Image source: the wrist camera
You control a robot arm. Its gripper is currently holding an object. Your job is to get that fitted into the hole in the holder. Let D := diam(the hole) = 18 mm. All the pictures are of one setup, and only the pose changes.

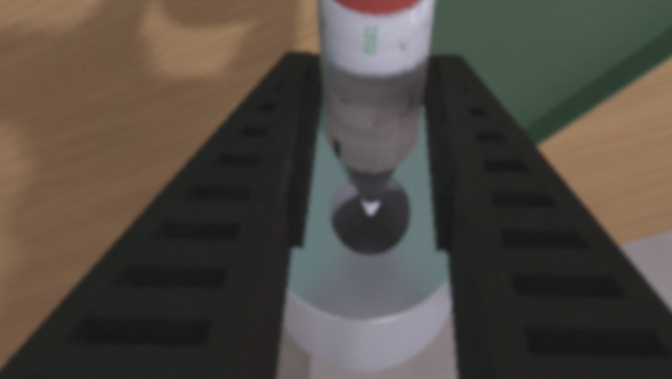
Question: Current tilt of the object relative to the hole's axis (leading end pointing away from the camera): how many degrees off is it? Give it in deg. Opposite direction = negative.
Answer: 0
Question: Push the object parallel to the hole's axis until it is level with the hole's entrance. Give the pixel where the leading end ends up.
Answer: [370, 210]

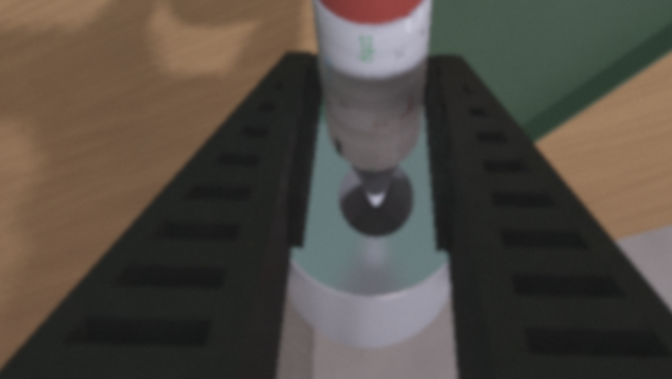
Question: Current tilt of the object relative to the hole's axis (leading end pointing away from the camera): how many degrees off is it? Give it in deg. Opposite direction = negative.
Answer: 2
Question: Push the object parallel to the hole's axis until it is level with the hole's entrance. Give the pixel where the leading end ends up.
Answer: [375, 219]

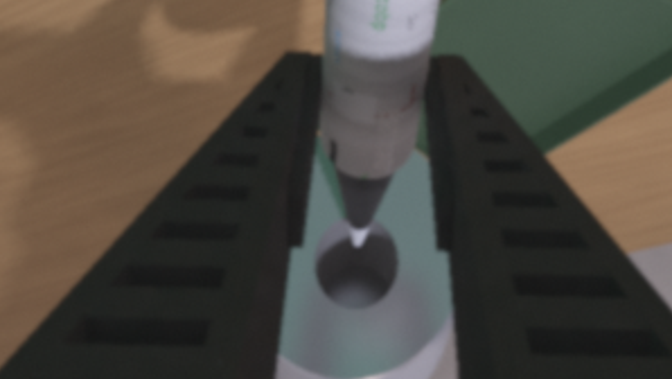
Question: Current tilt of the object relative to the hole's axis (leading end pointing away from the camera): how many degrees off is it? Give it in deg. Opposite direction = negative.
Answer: -8
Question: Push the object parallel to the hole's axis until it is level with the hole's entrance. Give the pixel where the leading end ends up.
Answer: [357, 246]

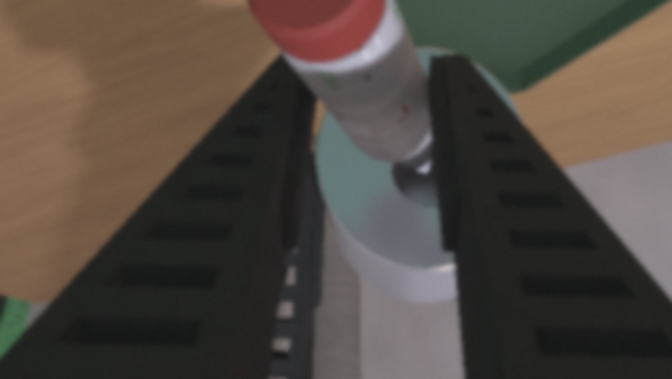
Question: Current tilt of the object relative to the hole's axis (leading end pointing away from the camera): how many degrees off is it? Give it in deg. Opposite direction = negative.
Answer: 4
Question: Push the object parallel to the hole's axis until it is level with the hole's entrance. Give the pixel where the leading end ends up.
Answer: [424, 170]

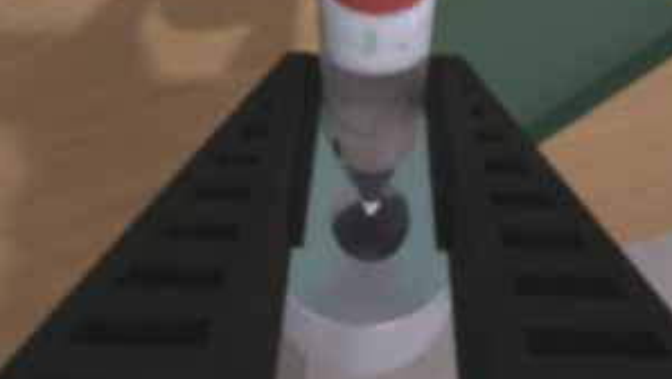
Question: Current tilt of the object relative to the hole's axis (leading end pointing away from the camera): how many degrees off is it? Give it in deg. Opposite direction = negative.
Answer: 0
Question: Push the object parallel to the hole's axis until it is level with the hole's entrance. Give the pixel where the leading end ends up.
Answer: [370, 218]

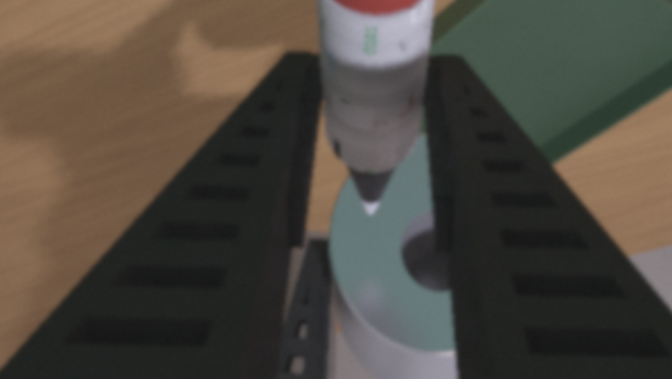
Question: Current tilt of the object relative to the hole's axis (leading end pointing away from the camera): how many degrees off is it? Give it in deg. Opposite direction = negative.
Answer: 0
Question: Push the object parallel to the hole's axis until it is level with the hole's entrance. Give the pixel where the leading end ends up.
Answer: [369, 249]

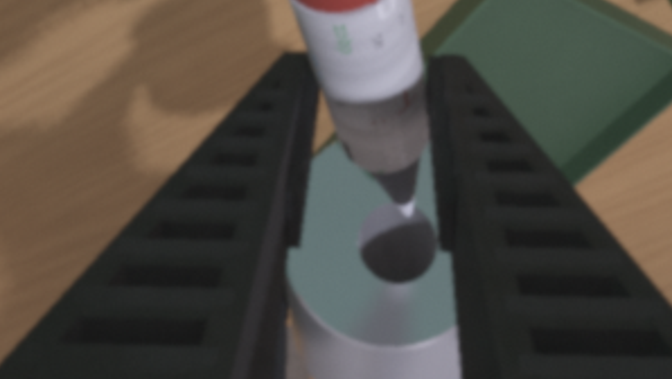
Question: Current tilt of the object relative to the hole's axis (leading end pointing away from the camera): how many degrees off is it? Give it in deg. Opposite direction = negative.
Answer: 7
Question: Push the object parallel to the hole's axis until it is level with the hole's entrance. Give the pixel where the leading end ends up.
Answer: [406, 237]
